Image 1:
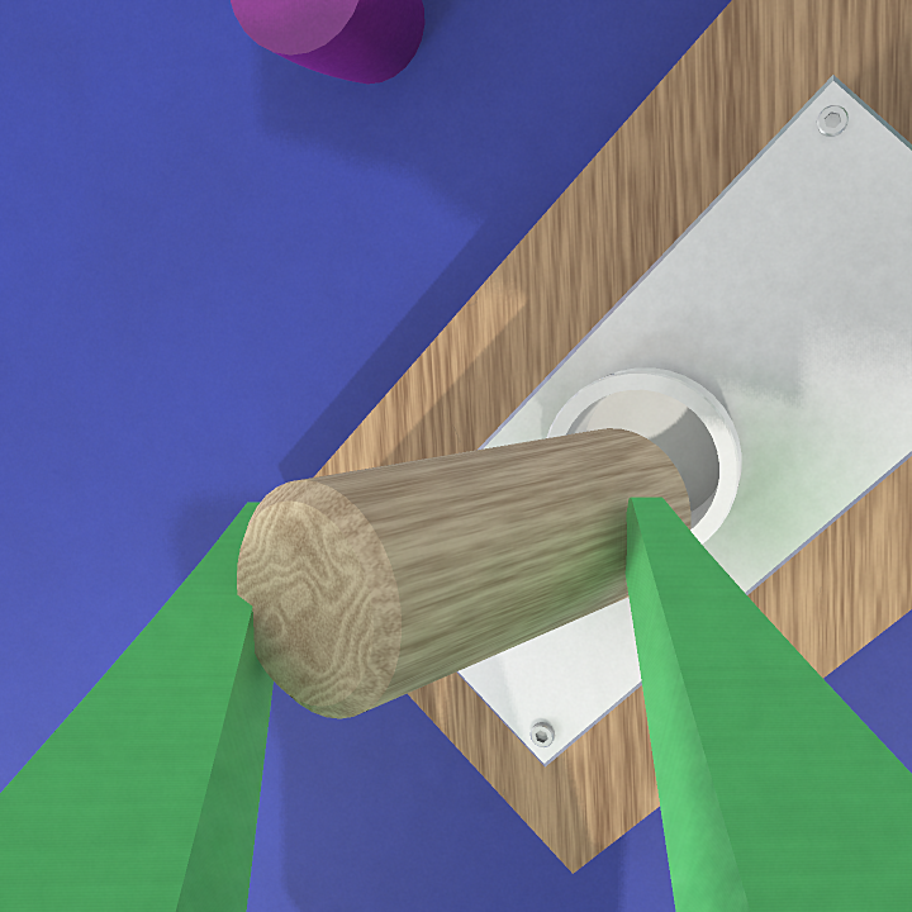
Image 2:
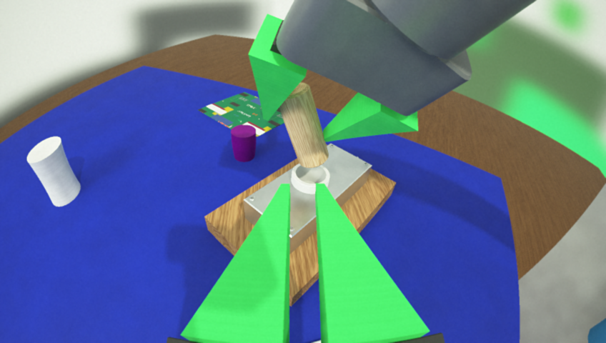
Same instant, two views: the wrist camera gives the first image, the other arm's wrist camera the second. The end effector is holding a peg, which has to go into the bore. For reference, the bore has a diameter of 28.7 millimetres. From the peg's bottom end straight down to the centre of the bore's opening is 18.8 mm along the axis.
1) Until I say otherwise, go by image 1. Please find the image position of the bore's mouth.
(637, 469)
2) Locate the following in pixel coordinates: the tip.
(621, 508)
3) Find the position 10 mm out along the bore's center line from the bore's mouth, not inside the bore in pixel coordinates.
(628, 478)
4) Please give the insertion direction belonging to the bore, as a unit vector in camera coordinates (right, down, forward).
[0.33, -0.15, 0.93]
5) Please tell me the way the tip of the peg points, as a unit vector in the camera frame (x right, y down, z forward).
[0.65, -0.11, 0.75]
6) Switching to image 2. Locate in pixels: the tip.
(314, 159)
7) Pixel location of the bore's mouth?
(311, 173)
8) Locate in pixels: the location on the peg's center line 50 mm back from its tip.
(298, 109)
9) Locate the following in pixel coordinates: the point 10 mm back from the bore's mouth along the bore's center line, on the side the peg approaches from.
(312, 164)
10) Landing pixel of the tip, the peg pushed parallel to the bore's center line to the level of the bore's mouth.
(311, 175)
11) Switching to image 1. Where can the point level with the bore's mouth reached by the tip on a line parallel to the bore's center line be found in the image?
(638, 487)
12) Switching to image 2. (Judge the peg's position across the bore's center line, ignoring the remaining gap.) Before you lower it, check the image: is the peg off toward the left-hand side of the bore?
No
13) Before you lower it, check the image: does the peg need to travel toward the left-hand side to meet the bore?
Yes
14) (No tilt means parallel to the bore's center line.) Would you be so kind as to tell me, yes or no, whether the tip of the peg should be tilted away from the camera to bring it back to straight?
No
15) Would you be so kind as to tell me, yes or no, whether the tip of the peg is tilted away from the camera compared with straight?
Yes
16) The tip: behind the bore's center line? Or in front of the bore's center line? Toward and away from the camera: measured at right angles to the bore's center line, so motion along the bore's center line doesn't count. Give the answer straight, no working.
In front
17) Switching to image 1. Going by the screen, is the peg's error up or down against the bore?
The error is down on the screen.
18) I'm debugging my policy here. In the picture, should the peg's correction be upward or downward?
Upward
